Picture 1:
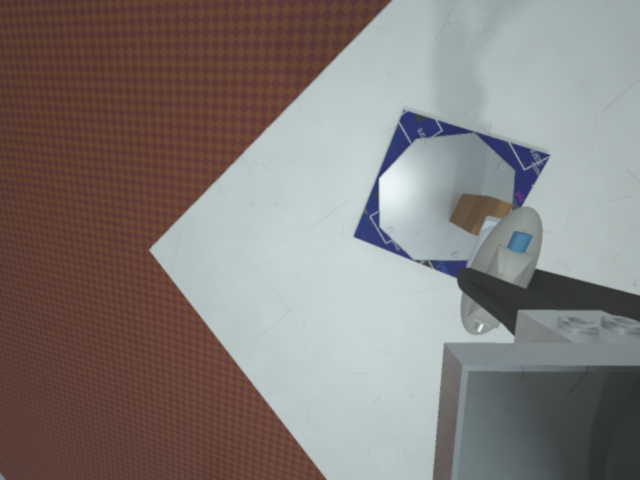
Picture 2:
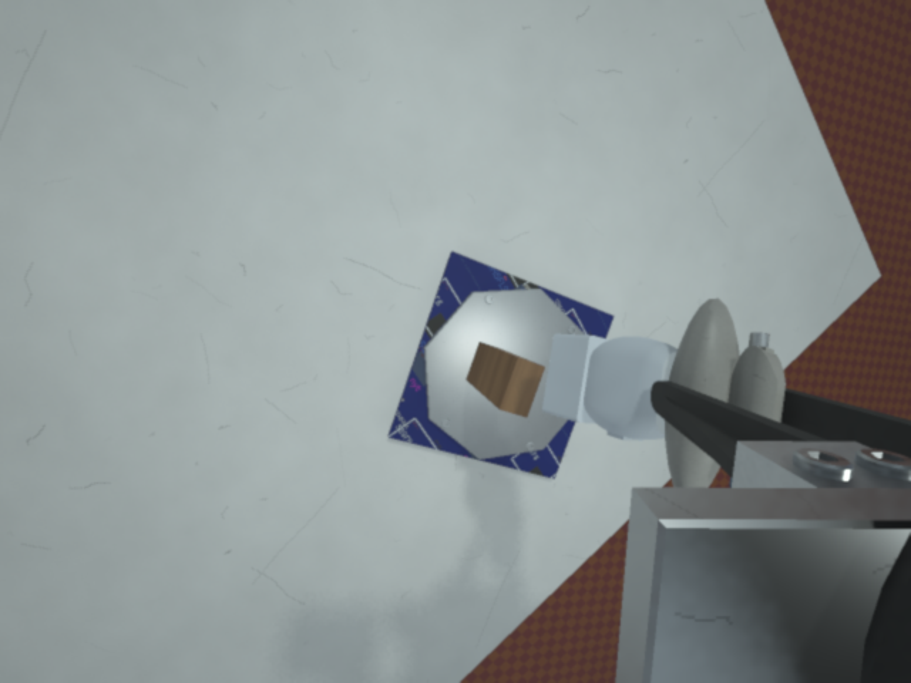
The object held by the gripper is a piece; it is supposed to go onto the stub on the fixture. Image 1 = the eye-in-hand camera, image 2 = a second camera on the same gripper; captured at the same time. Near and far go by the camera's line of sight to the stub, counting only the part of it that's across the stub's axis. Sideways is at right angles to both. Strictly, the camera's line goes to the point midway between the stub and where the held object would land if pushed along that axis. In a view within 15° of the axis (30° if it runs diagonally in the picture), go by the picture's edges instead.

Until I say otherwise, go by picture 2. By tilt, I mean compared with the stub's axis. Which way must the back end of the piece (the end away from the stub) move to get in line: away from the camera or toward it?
Toward it
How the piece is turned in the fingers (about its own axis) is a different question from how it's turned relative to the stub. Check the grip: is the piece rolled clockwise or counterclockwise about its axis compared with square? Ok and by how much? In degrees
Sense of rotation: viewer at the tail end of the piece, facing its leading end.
clockwise, 11°
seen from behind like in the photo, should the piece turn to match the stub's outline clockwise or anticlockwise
clockwise
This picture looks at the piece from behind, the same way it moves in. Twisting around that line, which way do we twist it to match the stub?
Clockwise.
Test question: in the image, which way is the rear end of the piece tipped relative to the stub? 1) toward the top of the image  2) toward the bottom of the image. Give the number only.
1
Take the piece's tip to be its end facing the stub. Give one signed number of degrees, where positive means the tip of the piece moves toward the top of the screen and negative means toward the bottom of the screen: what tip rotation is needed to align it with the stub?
11
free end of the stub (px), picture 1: (491, 219)
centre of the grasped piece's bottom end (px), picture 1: (495, 246)
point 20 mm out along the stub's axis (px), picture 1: (504, 223)
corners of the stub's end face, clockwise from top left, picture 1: (489, 196), (514, 204), (493, 241), (469, 233)
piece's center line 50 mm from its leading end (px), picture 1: (497, 276)
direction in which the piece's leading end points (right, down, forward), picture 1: [0.54, -0.22, 0.81]
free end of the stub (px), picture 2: (522, 388)
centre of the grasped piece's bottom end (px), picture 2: (564, 375)
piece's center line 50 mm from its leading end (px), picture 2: (701, 398)
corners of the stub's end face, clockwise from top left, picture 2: (517, 357), (545, 366), (527, 417), (499, 409)
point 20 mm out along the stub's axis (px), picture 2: (541, 399)
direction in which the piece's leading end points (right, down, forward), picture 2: [-0.52, -0.05, 0.85]
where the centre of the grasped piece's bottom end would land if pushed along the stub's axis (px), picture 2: (534, 362)
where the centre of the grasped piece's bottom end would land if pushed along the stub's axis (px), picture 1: (479, 236)
